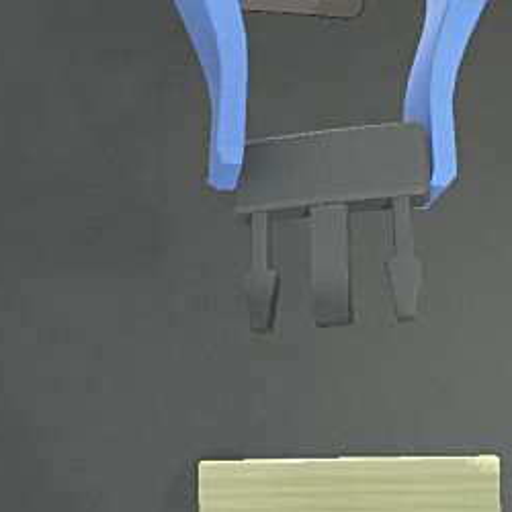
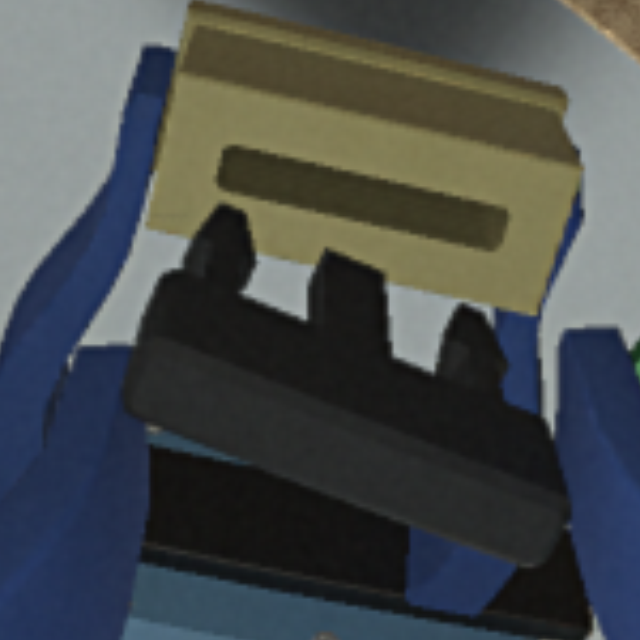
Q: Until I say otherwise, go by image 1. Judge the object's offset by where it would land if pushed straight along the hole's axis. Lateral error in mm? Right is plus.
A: -2 mm

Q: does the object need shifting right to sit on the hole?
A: yes
